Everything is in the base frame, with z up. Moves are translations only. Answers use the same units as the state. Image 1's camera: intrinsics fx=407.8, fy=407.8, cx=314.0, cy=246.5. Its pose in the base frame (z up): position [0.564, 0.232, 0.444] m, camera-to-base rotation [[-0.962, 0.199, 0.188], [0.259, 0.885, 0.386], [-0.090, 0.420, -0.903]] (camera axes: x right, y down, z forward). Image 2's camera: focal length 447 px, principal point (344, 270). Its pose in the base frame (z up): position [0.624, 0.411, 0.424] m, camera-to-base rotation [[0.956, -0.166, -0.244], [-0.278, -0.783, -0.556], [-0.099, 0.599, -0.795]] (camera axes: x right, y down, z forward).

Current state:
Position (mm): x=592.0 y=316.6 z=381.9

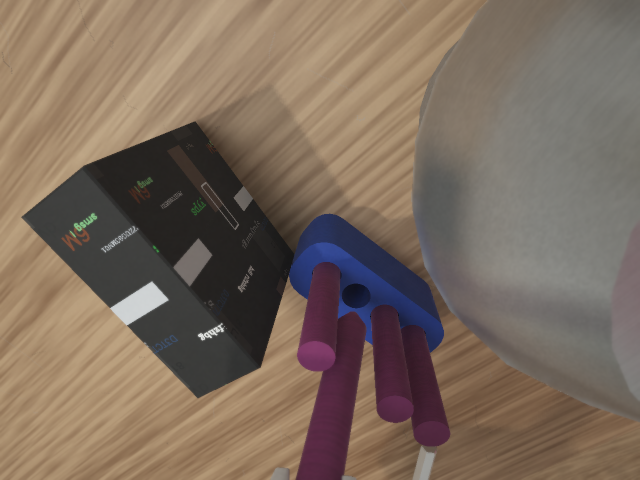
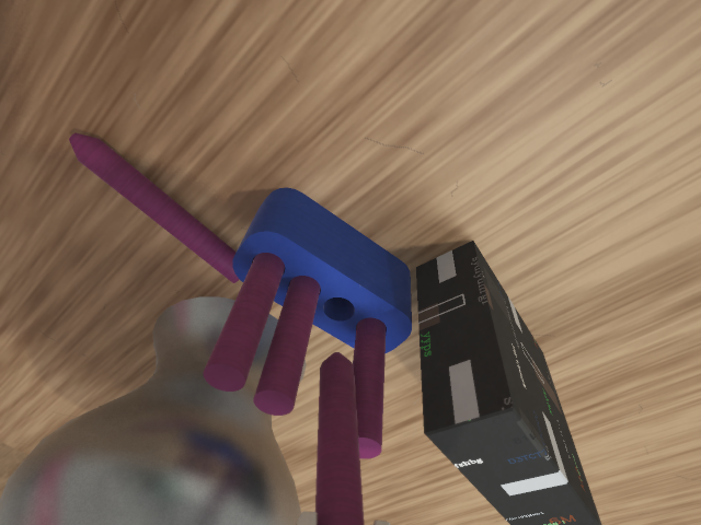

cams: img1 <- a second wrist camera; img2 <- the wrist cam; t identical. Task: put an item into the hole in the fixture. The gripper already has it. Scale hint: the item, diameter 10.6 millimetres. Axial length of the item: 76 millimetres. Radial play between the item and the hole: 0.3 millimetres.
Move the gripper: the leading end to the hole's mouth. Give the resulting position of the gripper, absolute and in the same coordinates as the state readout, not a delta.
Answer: x=591.8 y=320.5 z=363.6
